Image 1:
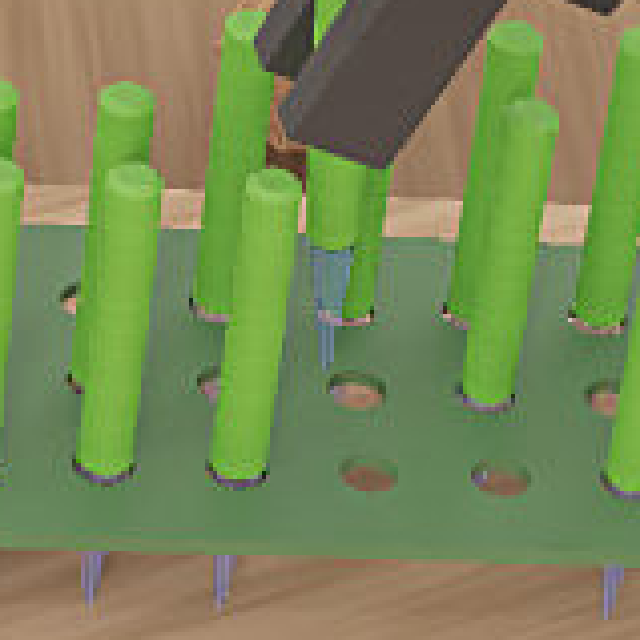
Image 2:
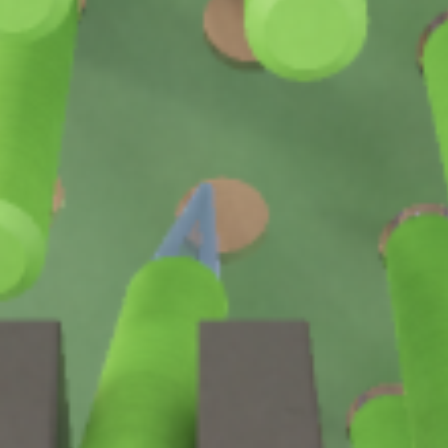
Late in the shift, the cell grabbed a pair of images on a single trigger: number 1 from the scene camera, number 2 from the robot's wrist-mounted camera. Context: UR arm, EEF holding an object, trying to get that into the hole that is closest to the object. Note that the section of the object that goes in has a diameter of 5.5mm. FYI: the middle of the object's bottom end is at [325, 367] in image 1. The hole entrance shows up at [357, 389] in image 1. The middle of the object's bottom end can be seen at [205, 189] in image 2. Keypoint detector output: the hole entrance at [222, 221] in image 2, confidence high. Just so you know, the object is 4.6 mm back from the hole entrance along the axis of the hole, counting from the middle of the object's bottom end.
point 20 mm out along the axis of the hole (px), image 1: [376, 254]
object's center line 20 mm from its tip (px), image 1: [332, 241]
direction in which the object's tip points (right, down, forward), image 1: [-0.03, 0.74, 0.67]
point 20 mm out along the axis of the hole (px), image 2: [223, 349]
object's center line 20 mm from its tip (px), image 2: [179, 292]
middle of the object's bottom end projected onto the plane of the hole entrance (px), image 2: [205, 163]
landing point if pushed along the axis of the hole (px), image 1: [320, 397]

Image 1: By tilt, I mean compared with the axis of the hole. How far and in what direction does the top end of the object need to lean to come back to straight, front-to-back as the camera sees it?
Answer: 6° away from the camera

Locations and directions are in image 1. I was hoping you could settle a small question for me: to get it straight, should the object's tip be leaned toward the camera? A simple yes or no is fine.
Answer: Yes

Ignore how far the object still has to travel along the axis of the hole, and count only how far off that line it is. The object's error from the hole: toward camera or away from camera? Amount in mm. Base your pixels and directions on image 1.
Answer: Toward camera, 2.6 mm.

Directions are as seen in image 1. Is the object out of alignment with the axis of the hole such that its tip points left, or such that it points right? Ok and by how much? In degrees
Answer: right, 4°

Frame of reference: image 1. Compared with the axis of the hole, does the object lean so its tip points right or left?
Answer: right

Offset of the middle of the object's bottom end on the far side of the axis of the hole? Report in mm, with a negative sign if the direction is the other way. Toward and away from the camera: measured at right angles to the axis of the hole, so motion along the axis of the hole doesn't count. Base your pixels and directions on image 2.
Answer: -4.7

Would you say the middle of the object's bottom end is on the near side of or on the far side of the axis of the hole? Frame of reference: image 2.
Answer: near side
